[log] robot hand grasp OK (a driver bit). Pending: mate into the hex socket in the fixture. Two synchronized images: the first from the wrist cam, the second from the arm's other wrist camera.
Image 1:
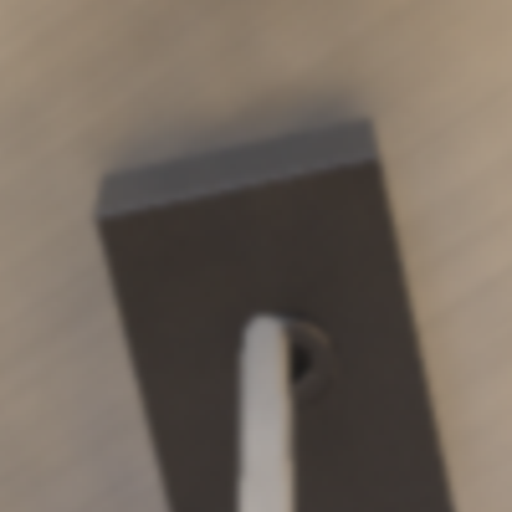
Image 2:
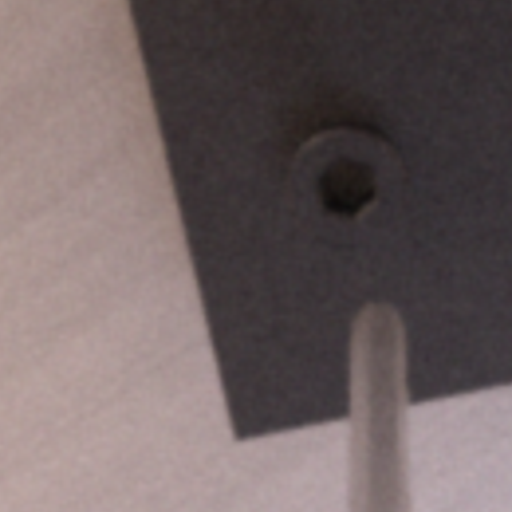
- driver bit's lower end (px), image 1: x=265, y=334
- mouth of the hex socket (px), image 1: x=288, y=366
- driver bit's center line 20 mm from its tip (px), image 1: x=265, y=402
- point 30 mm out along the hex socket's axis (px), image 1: x=295, y=483
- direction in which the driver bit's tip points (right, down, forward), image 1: [0.02, -0.26, 0.96]
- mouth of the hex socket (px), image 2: x=346, y=189
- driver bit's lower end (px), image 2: x=378, y=325
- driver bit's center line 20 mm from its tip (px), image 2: x=378, y=414
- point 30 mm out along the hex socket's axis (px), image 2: x=340, y=287
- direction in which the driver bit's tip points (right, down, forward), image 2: [0.02, -0.26, 0.96]
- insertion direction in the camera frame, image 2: [0.03, -0.23, 0.97]
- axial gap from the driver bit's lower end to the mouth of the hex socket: 11.9 mm
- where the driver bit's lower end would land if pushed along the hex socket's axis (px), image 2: x=378, y=284
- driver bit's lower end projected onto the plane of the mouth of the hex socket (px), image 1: x=264, y=295

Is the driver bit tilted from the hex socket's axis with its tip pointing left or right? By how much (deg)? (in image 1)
0°

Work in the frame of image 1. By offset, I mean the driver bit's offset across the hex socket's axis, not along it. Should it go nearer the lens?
No

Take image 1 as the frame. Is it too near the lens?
Yes

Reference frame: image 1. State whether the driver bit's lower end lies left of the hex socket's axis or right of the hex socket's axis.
left

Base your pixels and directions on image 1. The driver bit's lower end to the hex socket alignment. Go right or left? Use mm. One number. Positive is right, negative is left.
2.2

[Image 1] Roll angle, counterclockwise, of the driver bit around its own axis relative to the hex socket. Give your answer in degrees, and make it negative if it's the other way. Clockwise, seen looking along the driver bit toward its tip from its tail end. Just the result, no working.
9

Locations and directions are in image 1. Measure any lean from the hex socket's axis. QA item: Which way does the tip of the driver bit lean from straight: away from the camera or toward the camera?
The tip leans 2° away from the camera.

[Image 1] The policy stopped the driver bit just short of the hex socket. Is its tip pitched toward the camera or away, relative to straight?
Its tip is pitched away from the camera.
